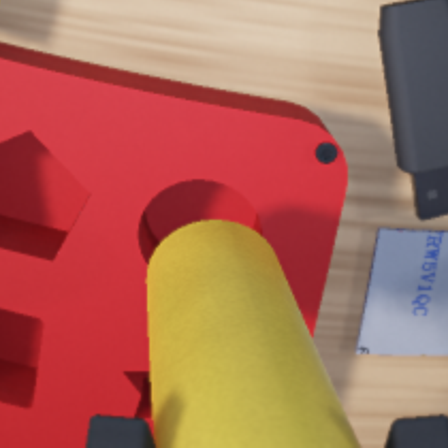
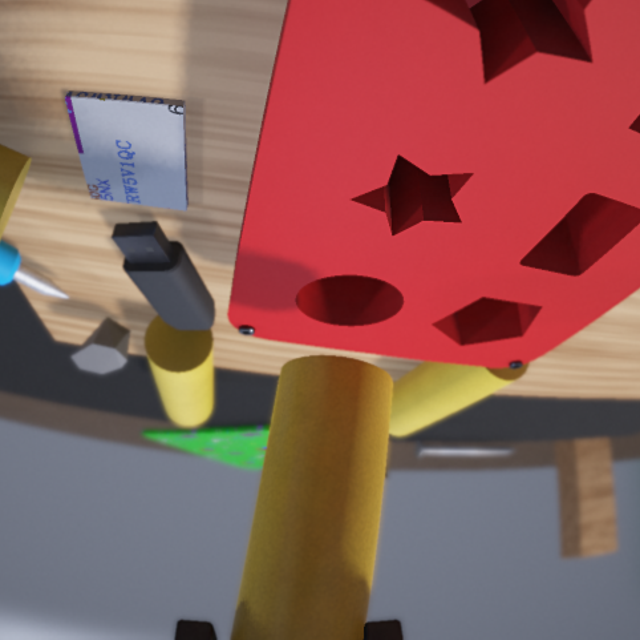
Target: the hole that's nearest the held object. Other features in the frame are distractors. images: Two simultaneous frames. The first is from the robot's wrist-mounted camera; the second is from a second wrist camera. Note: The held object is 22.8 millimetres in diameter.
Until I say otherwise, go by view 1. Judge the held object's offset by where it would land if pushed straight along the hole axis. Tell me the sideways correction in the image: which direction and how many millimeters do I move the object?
Left, 3 mm
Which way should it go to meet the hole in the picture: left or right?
Left
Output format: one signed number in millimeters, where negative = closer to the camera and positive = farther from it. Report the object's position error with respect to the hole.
1
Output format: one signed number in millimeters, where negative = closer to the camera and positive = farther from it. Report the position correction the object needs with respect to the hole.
-1
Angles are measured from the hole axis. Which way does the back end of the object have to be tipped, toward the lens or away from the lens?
Toward the lens
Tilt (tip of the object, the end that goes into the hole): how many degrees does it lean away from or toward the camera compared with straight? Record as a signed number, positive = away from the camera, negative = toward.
-3°
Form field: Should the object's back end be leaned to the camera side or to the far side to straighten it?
The back end should be leaned 3° to the camera side.
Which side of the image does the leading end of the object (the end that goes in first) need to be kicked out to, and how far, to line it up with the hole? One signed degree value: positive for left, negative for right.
-5°
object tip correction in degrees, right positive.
5
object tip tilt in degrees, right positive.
-5
